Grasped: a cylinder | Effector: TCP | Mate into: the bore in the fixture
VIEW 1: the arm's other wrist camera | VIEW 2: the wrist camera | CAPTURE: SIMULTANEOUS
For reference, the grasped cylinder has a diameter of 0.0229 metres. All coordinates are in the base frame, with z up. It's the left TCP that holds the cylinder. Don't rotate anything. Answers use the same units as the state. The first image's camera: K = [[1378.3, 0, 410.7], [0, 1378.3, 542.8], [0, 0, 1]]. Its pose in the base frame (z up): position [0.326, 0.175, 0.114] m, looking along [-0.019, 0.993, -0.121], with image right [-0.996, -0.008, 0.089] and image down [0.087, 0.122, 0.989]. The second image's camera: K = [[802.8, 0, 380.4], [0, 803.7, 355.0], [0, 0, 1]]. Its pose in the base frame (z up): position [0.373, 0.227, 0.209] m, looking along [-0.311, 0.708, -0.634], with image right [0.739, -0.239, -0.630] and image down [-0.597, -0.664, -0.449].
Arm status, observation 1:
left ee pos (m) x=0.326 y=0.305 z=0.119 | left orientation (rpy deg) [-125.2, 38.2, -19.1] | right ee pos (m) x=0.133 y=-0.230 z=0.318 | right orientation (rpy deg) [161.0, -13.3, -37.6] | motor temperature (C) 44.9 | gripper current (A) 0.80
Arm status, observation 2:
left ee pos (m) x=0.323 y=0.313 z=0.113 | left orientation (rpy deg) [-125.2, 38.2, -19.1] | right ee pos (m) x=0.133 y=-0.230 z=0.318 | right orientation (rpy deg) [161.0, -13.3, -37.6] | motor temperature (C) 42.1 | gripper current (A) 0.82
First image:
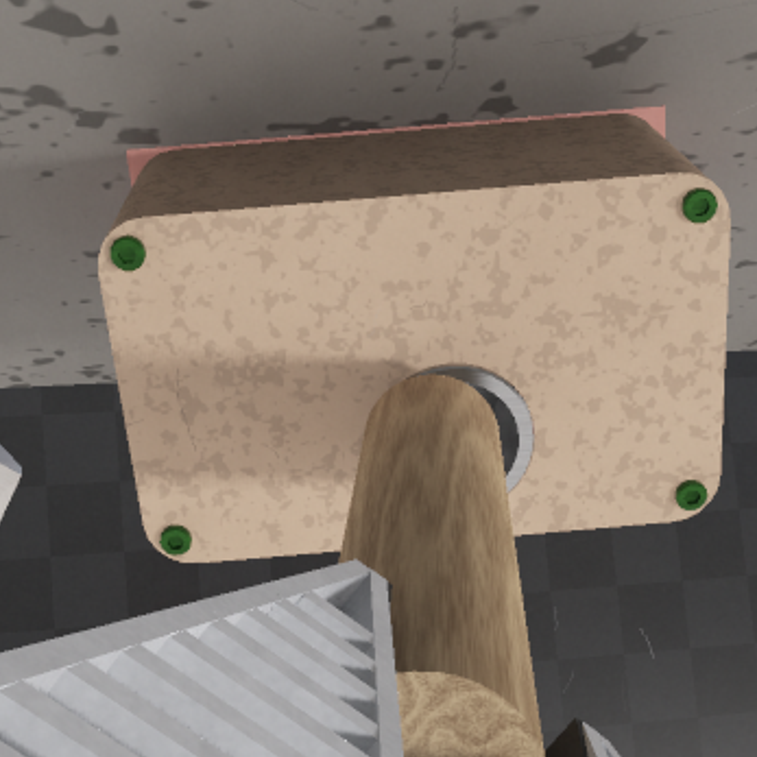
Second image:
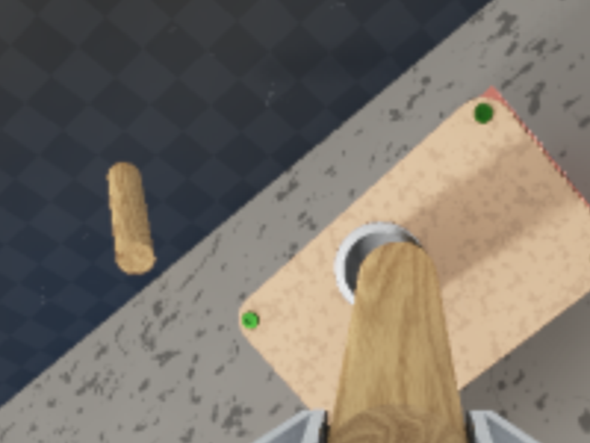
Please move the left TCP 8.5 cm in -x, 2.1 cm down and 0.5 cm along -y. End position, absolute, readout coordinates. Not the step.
x=0.238 y=0.308 z=0.092
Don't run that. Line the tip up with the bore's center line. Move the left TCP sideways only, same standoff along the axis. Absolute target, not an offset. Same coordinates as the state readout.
x=0.319 y=0.316 z=0.117
